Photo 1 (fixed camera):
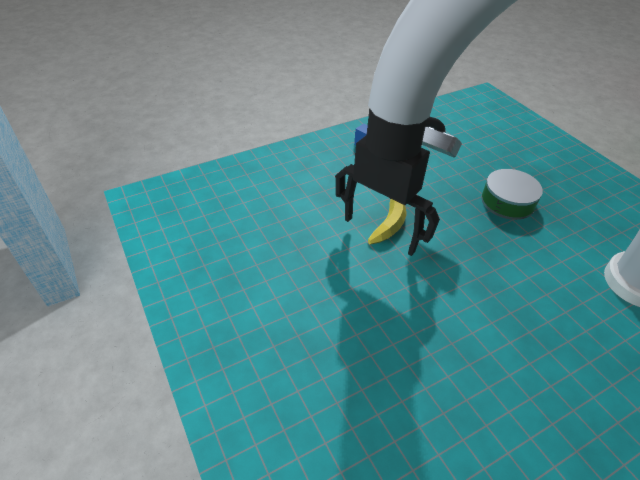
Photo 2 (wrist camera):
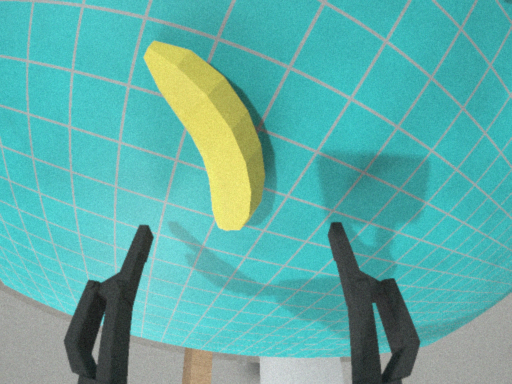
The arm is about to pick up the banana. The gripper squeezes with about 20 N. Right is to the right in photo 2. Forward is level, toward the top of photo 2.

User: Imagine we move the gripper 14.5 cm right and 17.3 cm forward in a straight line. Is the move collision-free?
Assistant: No
